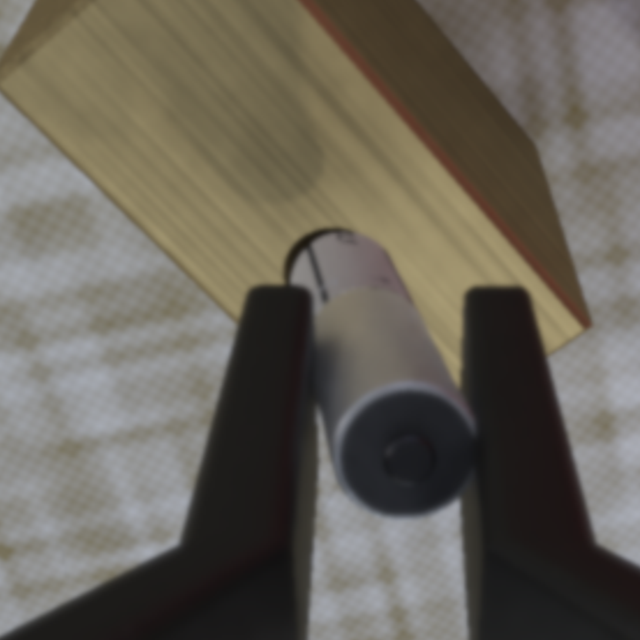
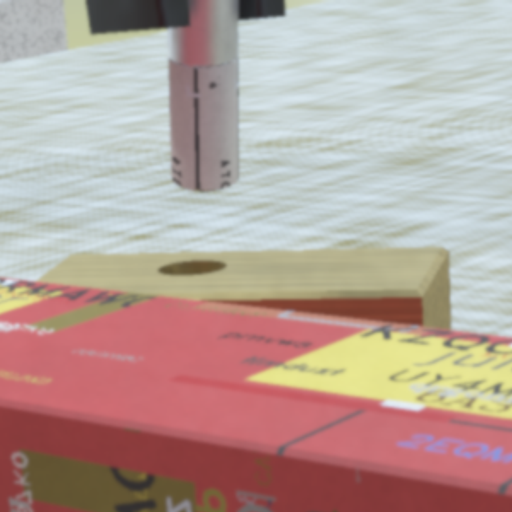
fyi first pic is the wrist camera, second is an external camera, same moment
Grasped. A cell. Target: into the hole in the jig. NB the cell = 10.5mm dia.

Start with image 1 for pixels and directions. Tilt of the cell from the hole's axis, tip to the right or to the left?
Left

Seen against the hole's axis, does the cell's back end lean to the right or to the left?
Right

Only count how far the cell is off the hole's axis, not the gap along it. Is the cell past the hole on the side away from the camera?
No

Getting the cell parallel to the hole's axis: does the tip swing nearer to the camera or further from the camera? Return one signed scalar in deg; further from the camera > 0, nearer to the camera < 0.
-12

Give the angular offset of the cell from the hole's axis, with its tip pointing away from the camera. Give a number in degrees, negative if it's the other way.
12
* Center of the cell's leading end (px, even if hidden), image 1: (344, 282)
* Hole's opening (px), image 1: (333, 272)
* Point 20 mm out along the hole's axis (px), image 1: (333, 368)
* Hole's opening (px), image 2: (192, 267)
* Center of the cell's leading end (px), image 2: (205, 179)
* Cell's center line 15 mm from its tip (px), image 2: (203, 85)
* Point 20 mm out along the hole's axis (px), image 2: (182, 141)
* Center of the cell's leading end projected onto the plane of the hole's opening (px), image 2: (212, 274)
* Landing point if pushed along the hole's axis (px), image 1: (342, 216)

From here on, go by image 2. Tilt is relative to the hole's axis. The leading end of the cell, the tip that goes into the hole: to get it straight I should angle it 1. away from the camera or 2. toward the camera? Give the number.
2
